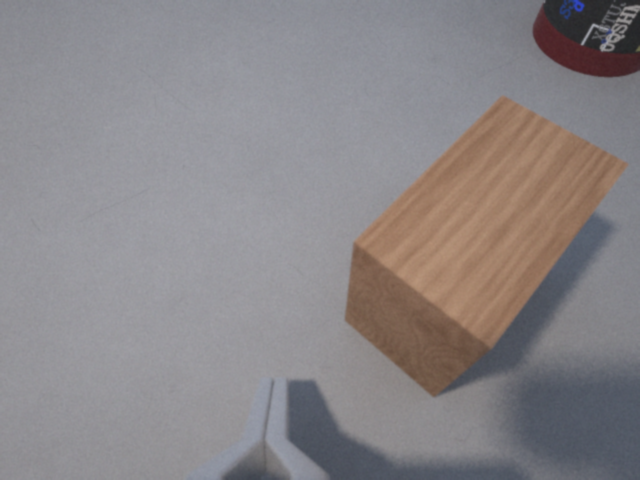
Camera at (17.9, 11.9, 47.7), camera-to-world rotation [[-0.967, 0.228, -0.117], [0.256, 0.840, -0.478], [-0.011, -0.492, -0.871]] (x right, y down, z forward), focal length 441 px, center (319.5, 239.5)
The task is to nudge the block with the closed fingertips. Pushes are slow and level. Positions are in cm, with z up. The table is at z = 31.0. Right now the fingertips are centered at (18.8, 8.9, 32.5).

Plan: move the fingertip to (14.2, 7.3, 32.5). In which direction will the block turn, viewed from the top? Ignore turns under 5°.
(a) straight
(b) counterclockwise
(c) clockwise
a

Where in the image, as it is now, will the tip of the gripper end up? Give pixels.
(390, 315)
